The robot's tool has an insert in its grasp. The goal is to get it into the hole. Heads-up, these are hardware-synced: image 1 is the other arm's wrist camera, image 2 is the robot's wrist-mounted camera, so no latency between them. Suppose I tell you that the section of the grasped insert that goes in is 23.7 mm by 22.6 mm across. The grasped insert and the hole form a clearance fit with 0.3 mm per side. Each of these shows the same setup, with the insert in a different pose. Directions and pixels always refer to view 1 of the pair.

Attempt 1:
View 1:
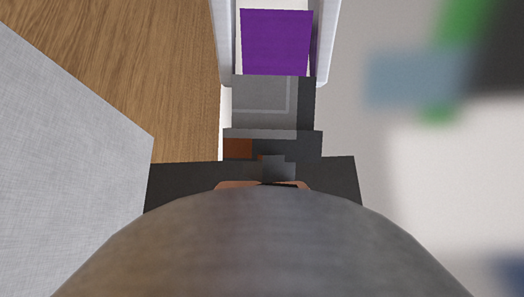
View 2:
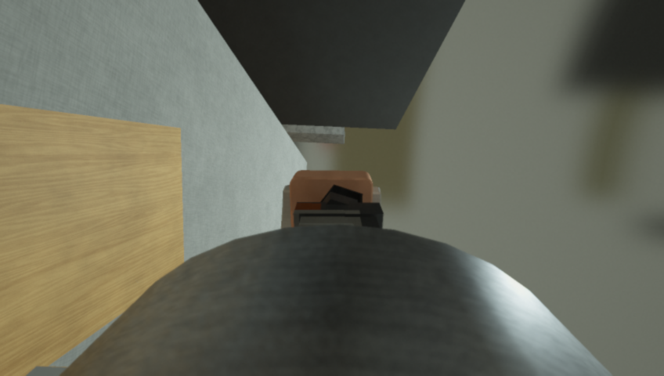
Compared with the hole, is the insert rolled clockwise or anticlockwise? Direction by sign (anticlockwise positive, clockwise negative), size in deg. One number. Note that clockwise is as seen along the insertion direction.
0
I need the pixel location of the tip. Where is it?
(270, 176)

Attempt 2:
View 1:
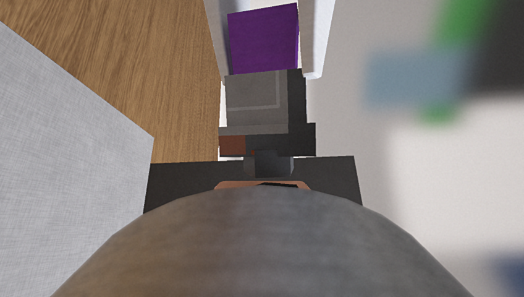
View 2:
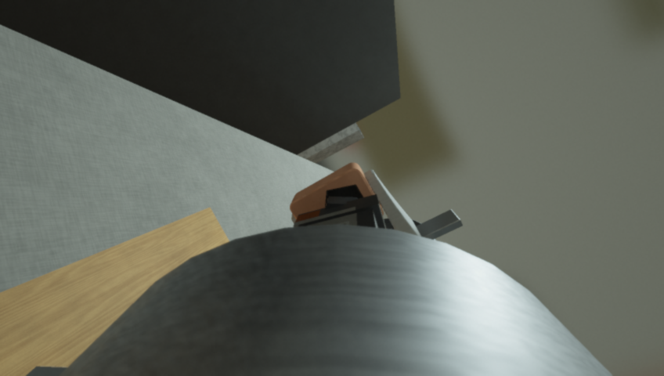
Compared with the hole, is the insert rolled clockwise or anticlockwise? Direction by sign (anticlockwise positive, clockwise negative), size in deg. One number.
-13
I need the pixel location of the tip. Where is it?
(270, 173)

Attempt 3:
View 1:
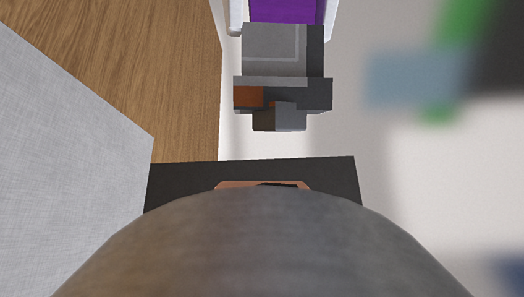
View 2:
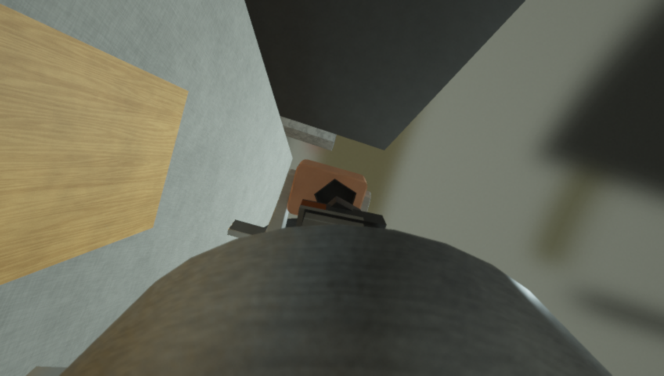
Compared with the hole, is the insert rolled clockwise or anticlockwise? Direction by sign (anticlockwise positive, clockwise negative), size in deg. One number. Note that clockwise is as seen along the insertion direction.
4
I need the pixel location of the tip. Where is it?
(280, 131)

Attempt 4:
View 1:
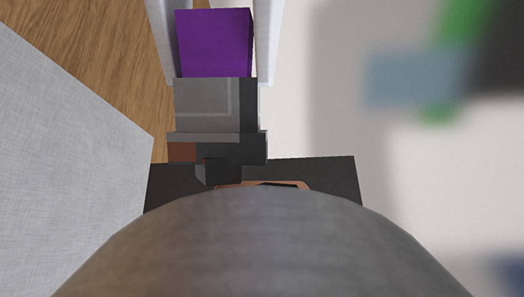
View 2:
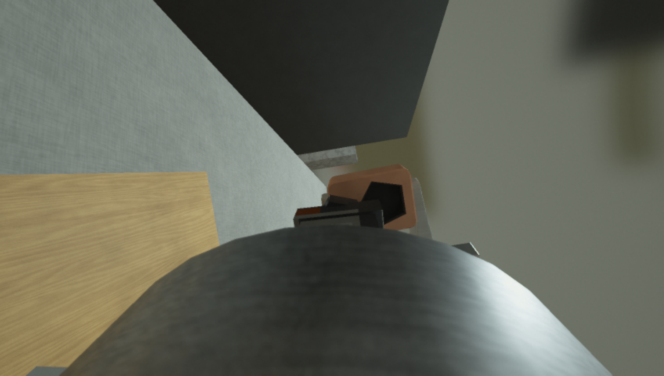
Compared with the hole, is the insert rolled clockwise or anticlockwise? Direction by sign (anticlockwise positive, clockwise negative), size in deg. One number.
-4
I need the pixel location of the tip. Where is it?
(222, 178)
